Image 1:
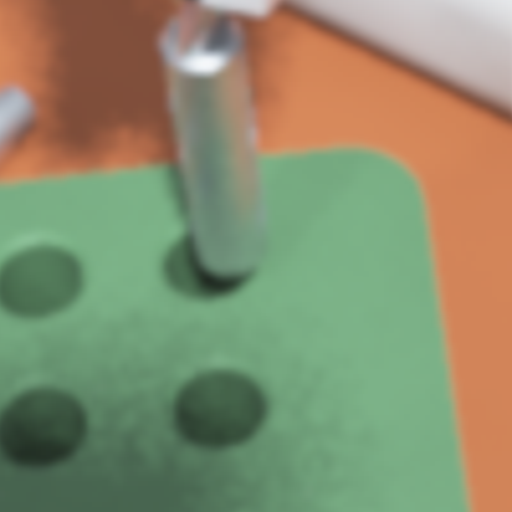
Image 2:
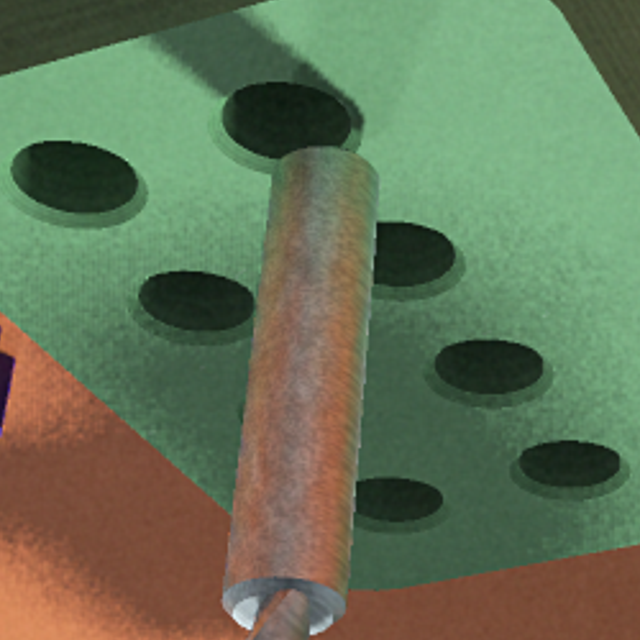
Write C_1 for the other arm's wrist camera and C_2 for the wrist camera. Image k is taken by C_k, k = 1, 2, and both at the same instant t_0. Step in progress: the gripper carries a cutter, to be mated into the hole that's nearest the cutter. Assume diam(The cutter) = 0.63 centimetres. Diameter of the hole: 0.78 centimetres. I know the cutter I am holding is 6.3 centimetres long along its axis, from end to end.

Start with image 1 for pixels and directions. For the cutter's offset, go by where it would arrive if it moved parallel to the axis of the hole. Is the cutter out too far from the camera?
No

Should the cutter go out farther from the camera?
Yes

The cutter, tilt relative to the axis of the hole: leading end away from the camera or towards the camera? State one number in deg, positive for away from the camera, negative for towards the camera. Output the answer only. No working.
0

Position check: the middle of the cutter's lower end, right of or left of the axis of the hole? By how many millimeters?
right, 2.2 mm

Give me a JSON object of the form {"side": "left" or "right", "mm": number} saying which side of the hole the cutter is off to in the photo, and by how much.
{"side": "right", "mm": 2.2}

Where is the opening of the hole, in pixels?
(207, 257)

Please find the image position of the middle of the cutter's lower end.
(232, 249)

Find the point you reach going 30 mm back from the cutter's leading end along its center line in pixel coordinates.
(199, 19)

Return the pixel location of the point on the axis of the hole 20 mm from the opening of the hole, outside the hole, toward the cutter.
(184, 113)

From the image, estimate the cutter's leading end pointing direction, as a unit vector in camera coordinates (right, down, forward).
[0.06, 0.64, 0.76]

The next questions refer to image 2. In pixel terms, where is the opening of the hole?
(285, 130)

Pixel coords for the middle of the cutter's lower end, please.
(327, 171)

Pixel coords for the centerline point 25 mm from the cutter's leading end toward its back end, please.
(289, 555)

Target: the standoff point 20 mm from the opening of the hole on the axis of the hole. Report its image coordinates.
(251, 421)

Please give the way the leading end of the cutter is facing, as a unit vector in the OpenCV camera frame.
[0.00, -0.79, 0.61]

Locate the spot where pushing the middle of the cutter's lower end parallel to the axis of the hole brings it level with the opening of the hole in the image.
(330, 134)

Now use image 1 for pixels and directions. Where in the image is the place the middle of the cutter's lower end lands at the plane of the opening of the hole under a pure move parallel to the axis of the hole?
(235, 267)
